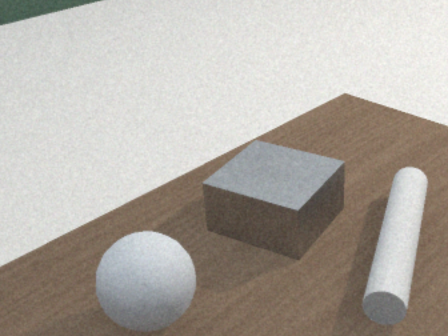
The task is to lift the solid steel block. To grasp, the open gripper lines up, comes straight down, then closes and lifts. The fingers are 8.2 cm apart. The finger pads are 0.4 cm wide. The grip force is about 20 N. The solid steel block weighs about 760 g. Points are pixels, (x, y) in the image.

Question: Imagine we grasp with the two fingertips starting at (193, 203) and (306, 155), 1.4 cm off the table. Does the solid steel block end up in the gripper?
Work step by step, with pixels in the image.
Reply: Way in: clear.
The fingers overlap it by 1.7 cm from their tips.
They meet a corner or a slope.
That's too steep for friction to hold.
Answer: No.
